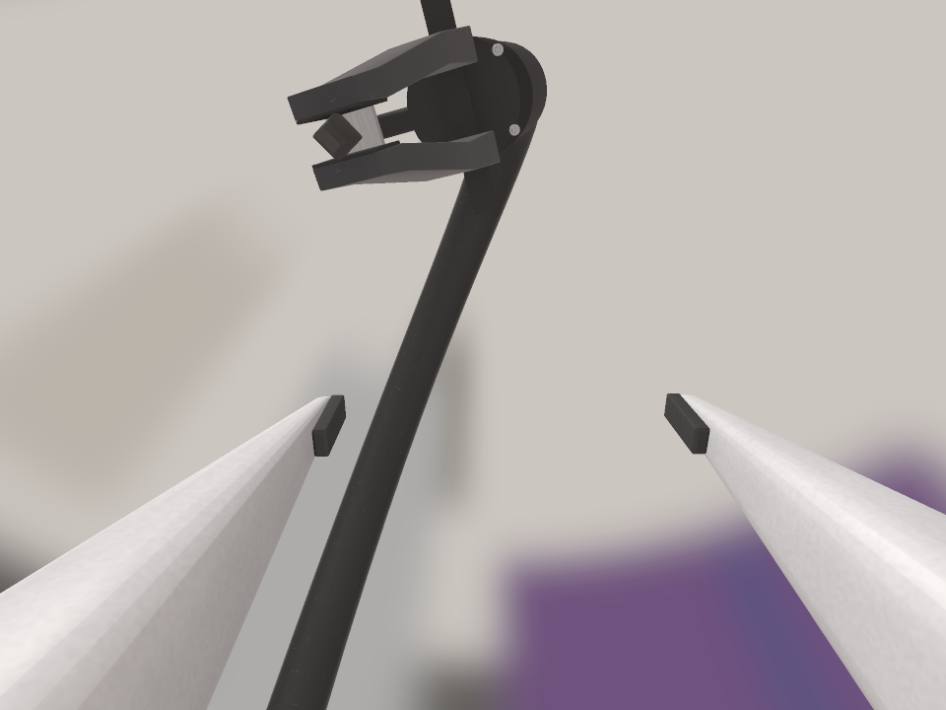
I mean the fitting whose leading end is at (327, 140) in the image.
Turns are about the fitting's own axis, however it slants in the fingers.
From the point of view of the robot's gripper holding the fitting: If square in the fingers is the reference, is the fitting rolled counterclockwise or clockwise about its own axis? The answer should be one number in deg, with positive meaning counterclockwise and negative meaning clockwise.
-29
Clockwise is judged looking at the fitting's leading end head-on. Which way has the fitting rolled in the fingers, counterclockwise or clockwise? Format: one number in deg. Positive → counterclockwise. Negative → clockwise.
29
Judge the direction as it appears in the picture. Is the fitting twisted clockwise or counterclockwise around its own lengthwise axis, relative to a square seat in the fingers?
Counterclockwise
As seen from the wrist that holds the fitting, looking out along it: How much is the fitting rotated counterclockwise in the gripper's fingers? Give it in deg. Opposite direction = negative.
-29
